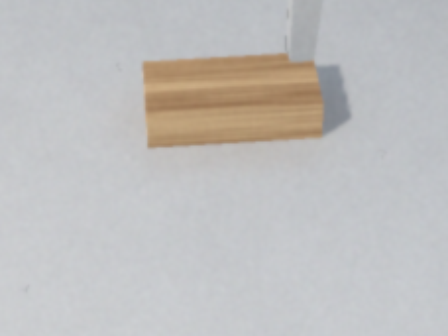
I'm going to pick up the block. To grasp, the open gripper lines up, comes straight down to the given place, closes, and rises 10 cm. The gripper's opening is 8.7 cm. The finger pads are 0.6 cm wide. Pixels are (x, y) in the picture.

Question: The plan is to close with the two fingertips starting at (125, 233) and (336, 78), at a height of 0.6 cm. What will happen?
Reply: It slips out as the fingers close.
